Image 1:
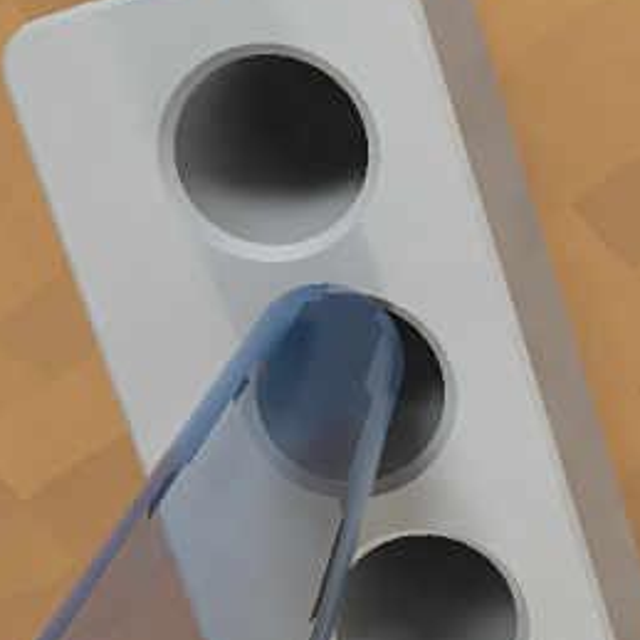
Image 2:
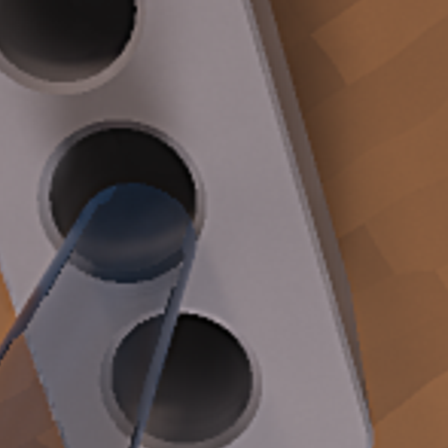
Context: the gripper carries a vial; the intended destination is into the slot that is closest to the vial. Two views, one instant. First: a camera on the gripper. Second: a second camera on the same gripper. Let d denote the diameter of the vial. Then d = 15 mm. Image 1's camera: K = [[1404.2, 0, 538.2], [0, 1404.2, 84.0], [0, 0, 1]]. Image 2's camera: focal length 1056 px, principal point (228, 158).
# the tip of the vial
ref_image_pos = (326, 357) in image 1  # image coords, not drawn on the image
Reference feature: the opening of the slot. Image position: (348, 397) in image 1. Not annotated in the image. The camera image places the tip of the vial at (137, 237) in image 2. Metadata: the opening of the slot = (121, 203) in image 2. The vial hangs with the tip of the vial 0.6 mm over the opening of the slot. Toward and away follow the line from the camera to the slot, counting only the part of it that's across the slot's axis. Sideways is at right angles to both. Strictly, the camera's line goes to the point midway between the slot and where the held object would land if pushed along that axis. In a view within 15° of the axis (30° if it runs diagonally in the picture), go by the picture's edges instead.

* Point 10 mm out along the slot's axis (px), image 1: (331, 440)
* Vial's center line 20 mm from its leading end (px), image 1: (292, 430)
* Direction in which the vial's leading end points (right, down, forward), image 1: [-0.01, -0.10, 0.99]
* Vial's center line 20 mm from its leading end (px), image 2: (105, 308)
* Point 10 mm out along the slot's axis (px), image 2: (108, 228)
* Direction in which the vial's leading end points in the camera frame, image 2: [0.08, -0.30, 0.95]
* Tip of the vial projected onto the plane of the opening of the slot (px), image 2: (137, 236)
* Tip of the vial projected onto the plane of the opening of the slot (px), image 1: (327, 355)
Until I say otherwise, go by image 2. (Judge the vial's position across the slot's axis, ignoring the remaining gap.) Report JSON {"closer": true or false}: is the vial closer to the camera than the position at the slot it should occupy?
{"closer": false}
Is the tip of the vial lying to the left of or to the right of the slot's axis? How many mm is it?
3.6 mm right
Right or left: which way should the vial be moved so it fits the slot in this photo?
left
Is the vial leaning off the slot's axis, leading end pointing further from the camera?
No
